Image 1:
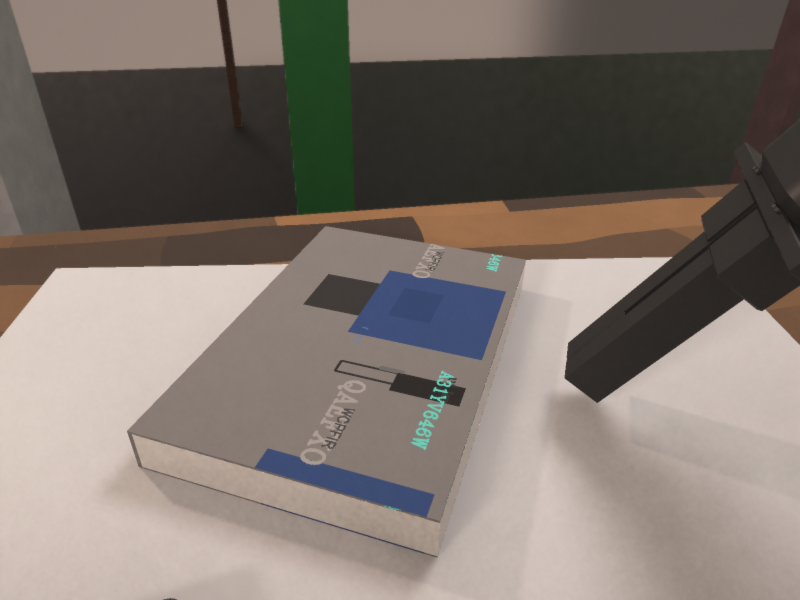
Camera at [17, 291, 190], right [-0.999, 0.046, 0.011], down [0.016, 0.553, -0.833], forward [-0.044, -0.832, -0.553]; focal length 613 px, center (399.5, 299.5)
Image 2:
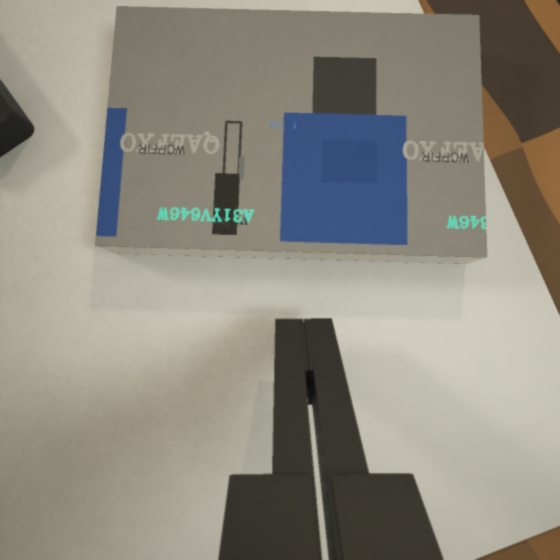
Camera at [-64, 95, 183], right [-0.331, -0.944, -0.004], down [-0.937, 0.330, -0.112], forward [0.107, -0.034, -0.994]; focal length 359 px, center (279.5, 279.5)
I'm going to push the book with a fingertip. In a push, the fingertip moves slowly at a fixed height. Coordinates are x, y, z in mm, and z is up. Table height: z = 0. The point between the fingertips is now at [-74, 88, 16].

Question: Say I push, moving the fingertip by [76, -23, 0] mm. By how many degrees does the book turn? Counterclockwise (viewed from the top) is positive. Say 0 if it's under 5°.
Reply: 0
